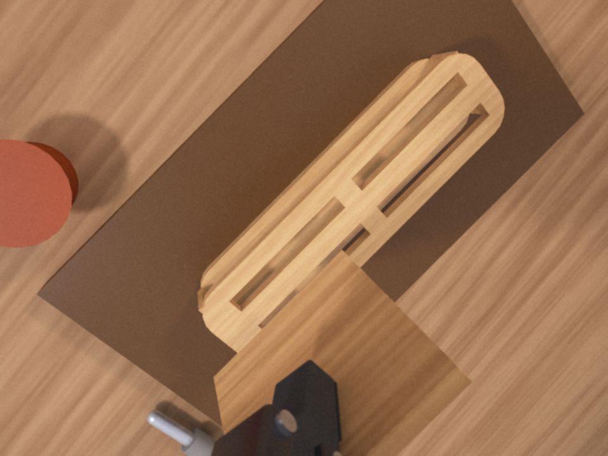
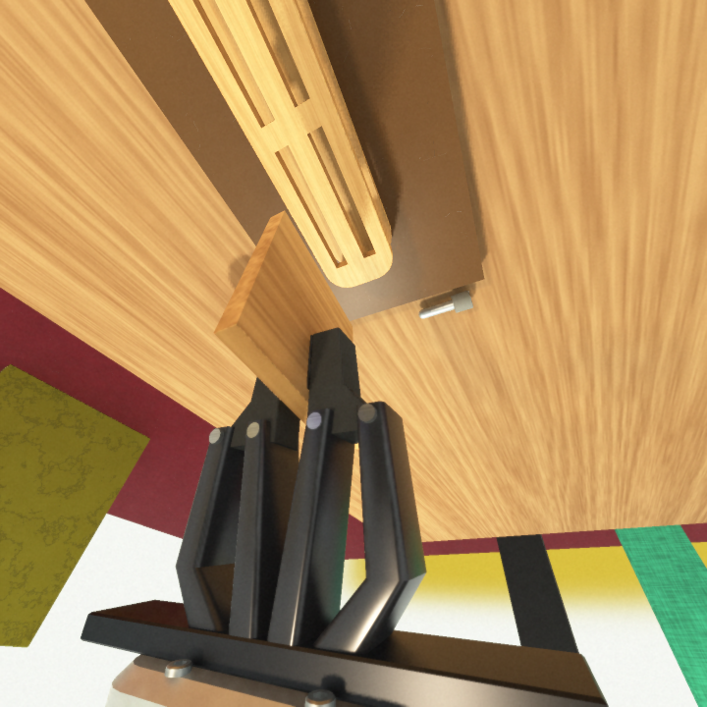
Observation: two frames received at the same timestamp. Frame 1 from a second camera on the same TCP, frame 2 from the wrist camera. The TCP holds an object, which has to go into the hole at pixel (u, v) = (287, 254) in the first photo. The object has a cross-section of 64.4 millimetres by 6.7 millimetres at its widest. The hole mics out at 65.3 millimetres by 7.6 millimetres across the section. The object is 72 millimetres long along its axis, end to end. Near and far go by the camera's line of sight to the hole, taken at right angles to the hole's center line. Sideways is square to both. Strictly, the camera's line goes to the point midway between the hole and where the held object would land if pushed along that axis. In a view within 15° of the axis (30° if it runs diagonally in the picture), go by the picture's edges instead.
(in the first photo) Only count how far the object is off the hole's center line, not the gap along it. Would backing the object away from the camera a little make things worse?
Yes
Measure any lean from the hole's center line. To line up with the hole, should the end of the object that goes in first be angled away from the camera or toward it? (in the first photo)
away
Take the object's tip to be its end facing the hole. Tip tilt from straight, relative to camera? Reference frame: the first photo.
5° toward the camera.
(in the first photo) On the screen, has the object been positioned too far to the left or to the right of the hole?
It has been positioned too far to the left.
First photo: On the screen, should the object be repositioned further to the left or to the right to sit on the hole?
It should be repositioned further to the right.
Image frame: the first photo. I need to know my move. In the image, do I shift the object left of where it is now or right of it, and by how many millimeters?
Right of it, 13.2 mm
